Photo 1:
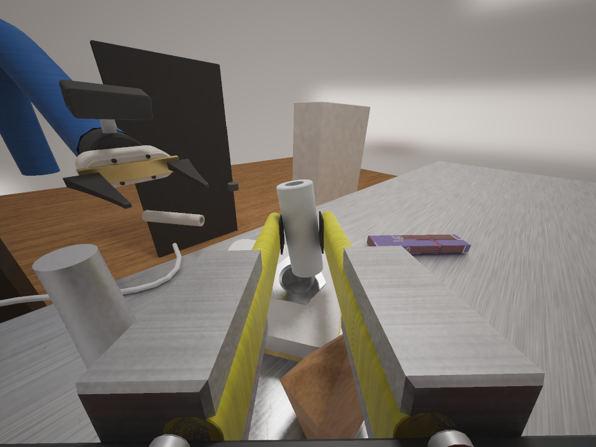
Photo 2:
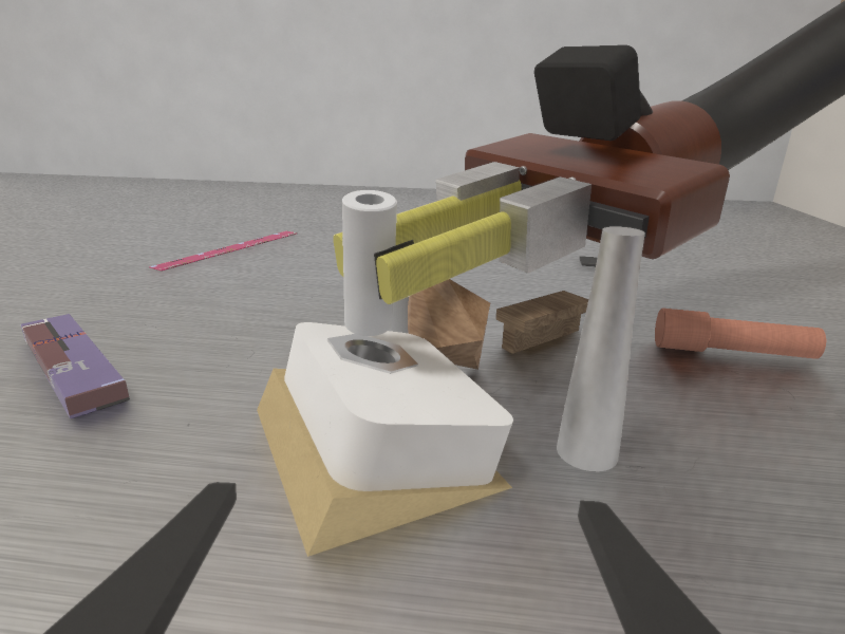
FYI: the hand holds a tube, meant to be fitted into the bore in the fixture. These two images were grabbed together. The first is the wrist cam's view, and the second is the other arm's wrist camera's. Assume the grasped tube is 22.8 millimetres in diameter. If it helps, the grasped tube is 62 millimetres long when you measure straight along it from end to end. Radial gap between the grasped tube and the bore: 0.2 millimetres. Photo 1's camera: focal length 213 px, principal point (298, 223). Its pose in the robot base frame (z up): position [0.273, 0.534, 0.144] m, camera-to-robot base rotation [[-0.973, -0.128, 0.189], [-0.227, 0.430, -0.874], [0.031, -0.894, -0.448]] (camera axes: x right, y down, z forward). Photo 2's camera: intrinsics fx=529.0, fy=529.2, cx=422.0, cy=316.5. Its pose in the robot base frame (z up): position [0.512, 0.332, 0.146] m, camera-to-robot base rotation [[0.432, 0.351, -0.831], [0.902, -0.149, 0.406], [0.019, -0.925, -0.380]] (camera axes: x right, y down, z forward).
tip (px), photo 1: (307, 267)
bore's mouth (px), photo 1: (296, 277)
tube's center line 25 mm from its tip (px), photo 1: (302, 236)
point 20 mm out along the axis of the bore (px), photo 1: (295, 261)
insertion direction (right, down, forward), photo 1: [0.03, 0.74, 0.67]
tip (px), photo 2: (368, 322)
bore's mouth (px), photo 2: (372, 351)
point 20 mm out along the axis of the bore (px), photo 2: (383, 311)
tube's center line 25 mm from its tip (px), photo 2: (369, 276)
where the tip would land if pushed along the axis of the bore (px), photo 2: (362, 343)
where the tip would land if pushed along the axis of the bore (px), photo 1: (307, 276)

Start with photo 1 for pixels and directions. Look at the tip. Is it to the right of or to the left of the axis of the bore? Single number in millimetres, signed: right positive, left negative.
8.3

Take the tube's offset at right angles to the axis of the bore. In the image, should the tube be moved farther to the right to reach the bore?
No

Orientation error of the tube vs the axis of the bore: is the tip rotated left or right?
right

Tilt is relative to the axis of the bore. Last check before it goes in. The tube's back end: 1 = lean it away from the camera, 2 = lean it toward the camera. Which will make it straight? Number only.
2

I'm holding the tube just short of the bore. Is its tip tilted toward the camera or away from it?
Toward the camera.

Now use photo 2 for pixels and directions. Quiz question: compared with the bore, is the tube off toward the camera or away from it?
Away from it
